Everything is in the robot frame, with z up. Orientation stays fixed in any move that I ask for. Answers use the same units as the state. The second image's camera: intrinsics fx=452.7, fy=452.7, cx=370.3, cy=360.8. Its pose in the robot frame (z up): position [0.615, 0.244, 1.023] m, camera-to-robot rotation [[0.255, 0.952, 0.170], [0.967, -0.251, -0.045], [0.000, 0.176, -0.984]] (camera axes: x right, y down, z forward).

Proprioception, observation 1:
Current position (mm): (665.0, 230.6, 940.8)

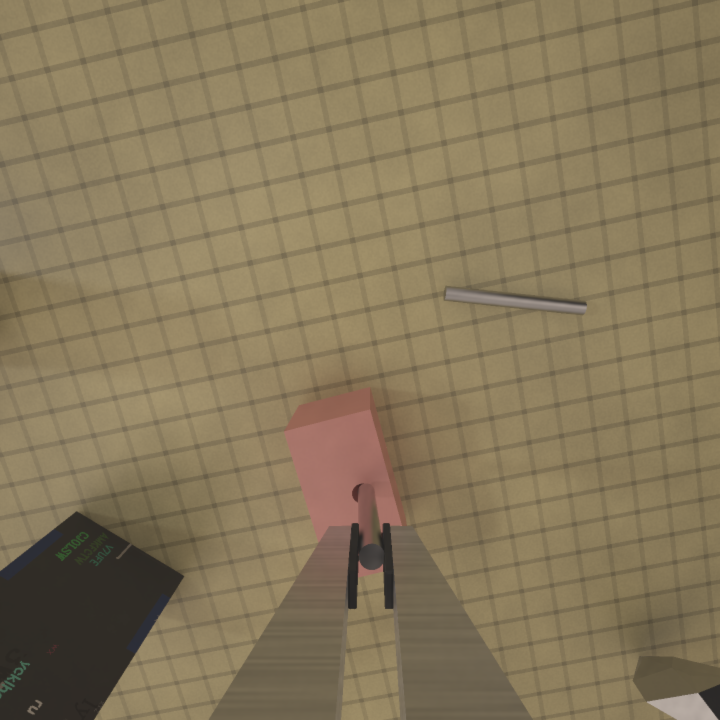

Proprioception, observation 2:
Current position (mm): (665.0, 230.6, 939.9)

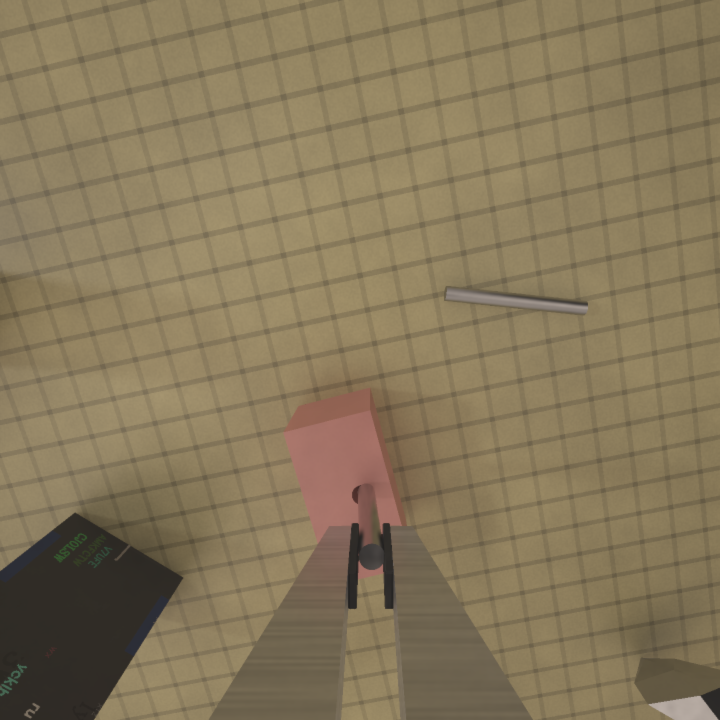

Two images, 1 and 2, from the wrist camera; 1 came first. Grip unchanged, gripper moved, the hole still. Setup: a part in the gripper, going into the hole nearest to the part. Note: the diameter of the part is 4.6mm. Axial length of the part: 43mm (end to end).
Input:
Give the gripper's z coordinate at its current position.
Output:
939.9

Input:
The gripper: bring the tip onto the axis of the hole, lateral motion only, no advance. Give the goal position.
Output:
(666.5, 229.2, 939.9)

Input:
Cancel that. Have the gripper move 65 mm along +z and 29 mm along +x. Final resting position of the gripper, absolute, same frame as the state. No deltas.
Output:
(694.0, 230.6, 1004.9)

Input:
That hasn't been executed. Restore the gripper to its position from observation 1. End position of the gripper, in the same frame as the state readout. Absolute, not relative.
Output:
(665.0, 230.6, 940.8)
